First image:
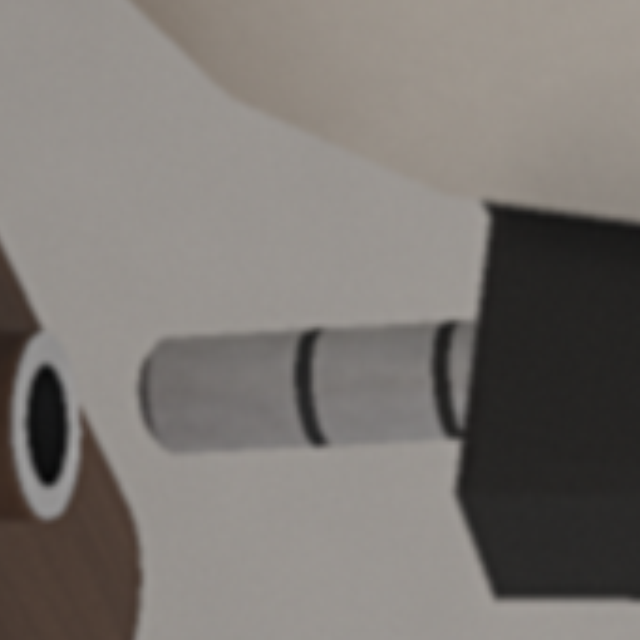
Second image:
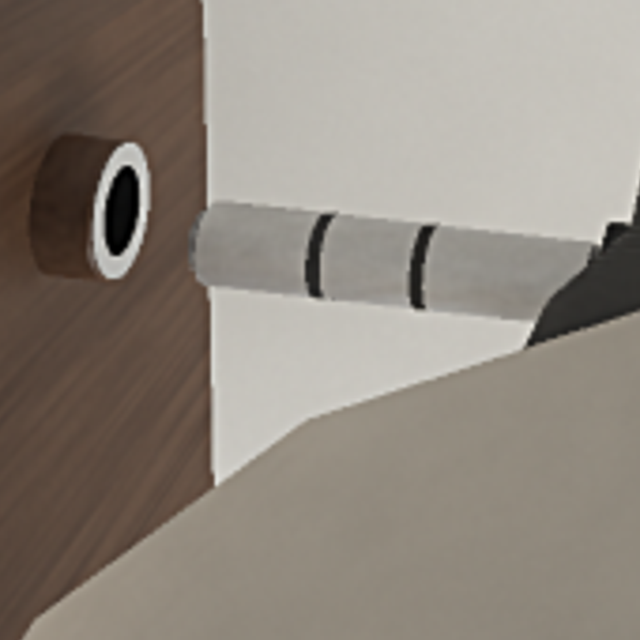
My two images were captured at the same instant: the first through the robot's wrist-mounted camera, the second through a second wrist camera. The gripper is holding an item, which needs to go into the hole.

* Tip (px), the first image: [153, 396]
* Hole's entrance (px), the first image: [47, 425]
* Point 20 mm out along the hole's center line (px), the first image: [401, 428]
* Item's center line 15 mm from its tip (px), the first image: [421, 382]
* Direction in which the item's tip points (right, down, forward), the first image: [-0.99, 0.04, 0.13]
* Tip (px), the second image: [200, 241]
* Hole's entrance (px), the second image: [121, 210]
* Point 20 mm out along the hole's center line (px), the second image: [388, 237]
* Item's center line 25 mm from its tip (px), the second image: [535, 279]
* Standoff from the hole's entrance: 7.0 mm
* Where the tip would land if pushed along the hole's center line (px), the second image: [104, 232]
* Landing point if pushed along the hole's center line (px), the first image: [28, 396]
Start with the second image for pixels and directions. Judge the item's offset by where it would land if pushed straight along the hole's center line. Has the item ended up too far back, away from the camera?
No
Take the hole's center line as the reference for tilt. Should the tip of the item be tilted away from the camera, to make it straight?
No
